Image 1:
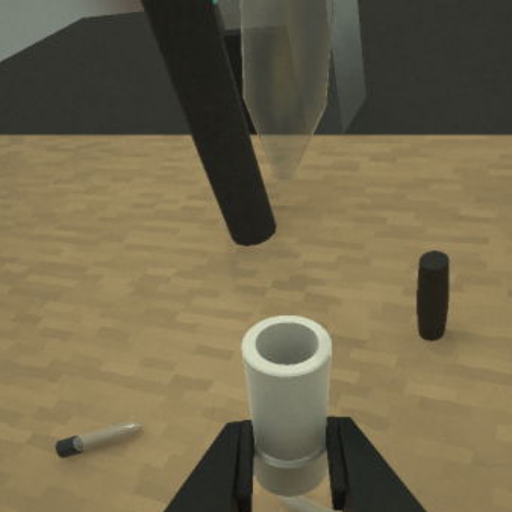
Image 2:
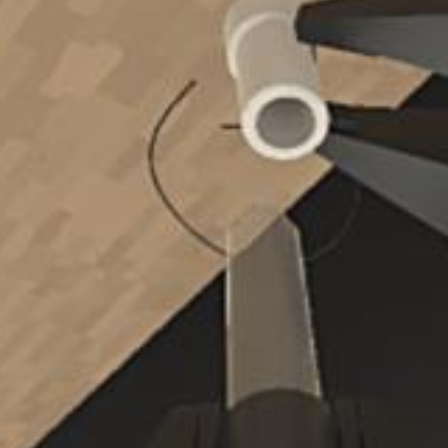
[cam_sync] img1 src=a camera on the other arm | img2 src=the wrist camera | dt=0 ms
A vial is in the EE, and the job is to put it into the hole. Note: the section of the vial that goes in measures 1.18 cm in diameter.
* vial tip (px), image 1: (283, 176)
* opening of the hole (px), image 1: (287, 342)
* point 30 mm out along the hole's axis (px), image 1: (282, 193)
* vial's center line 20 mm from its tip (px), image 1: (287, 18)
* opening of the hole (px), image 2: (285, 123)
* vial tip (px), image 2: (260, 205)
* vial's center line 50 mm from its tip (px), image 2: (276, 424)
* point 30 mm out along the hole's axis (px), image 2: (303, 213)
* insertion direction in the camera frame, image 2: [-0.17, -0.67, 0.72]
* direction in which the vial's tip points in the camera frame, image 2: [-0.14, -0.62, 0.77]
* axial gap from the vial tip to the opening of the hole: 29.3 mm
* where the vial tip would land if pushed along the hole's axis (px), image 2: (248, 117)
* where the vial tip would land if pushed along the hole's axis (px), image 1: (287, 317)
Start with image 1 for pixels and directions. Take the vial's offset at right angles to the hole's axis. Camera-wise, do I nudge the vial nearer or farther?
nearer
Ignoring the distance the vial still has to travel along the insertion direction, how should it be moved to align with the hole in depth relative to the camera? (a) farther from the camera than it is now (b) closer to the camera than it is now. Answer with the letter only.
b
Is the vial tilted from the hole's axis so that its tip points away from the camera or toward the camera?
toward
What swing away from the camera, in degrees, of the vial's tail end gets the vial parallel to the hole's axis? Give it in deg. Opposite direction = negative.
-3
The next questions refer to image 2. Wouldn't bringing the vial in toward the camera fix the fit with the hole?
No
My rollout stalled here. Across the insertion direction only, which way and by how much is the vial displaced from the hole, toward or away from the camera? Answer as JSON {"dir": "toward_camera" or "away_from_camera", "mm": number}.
{"dir": "toward_camera", "mm": 2.7}
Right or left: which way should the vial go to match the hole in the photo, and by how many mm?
Right, 7.2 mm
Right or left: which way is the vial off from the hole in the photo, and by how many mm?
Left, 7.2 mm
